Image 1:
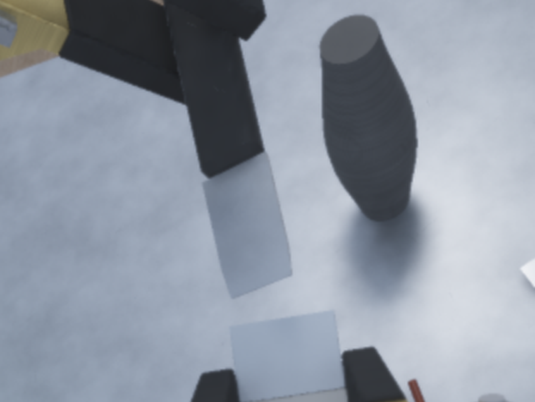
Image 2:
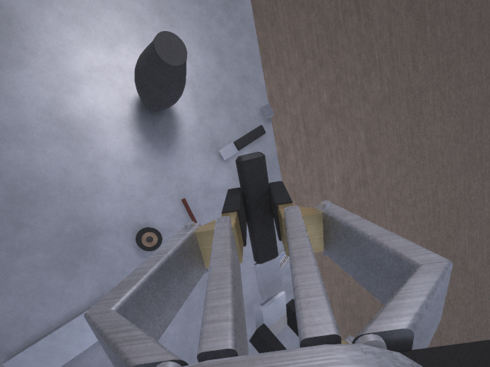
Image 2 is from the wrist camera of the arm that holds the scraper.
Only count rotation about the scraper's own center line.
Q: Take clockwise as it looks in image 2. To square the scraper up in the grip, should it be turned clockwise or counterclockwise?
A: Clockwise
